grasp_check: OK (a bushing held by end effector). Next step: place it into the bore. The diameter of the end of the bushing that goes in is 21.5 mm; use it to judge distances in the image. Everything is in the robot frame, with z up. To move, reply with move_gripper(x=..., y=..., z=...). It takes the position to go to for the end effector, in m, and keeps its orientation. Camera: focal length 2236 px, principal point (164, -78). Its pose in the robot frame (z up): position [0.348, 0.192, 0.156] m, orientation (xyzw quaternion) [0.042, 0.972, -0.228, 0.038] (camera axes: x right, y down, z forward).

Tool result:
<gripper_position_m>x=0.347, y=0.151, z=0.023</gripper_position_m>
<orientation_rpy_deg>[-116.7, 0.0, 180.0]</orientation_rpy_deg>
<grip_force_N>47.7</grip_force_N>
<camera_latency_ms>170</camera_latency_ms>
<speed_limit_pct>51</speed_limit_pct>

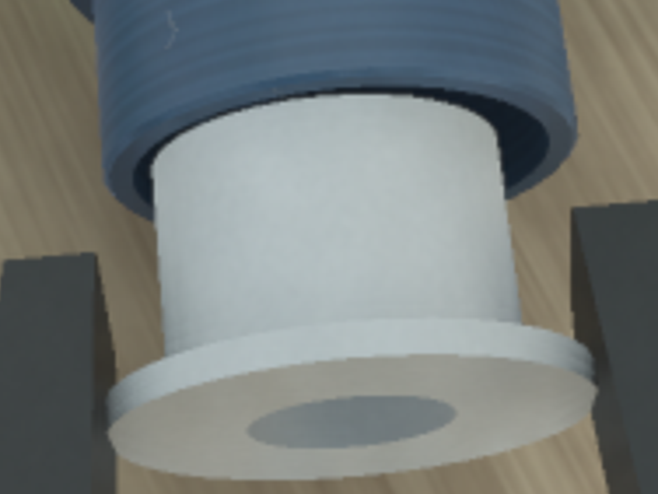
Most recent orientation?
[-116.7, 0.0, 180.0]
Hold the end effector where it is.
move_gripper(x=0.347, y=0.151, z=0.023)
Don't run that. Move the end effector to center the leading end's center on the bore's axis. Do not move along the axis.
move_gripper(x=0.346, y=0.151, z=0.021)
